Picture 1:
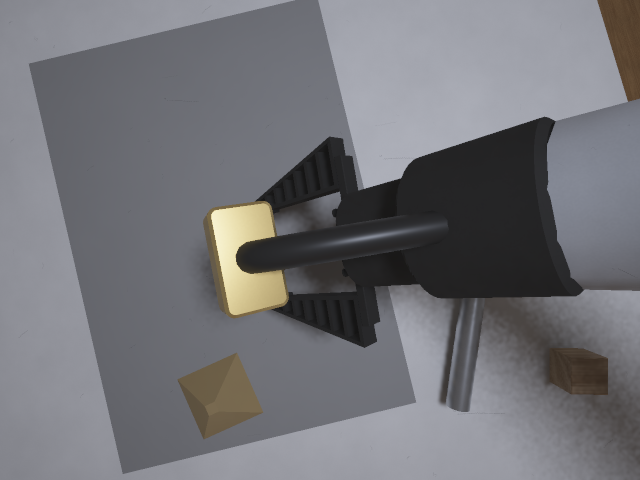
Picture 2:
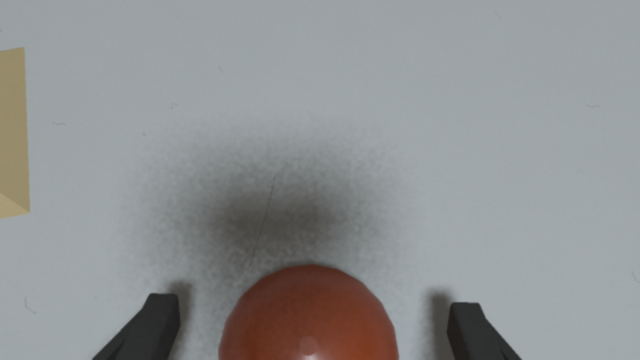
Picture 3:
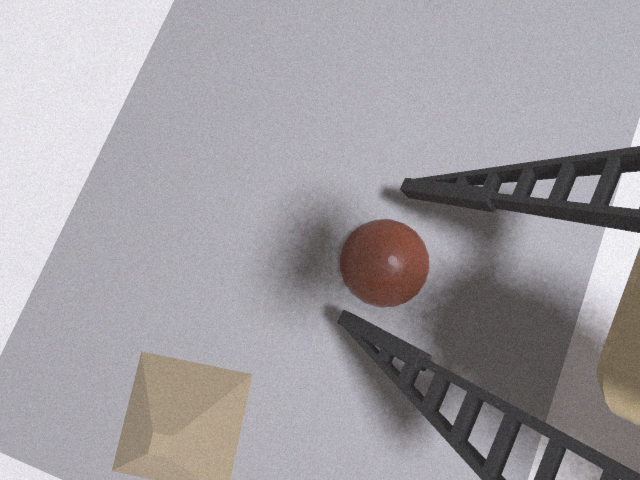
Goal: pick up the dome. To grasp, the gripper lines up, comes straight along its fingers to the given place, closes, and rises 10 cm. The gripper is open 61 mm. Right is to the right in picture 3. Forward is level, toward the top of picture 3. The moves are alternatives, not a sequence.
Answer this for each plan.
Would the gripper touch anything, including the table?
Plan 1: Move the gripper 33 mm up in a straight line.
No.
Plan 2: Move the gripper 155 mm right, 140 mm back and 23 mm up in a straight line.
No.
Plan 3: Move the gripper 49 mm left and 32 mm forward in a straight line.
No.
